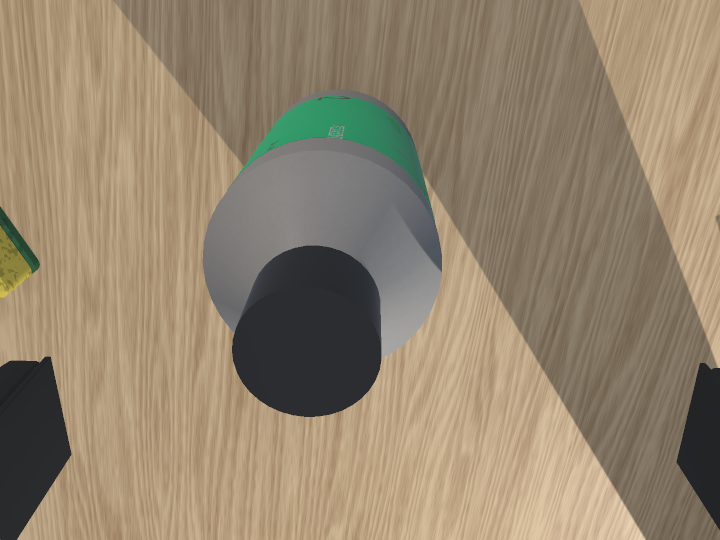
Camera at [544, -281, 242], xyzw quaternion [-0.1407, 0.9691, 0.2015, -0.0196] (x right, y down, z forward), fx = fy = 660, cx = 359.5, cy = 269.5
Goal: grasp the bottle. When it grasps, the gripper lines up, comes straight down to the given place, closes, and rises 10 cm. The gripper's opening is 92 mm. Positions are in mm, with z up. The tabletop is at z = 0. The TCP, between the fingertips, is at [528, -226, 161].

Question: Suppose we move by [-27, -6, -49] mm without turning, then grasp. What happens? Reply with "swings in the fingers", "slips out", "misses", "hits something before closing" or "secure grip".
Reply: hits something before closing

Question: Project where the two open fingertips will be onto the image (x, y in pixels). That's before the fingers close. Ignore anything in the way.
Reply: [287, 284] and [715, 287]

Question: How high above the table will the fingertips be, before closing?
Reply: 112 mm
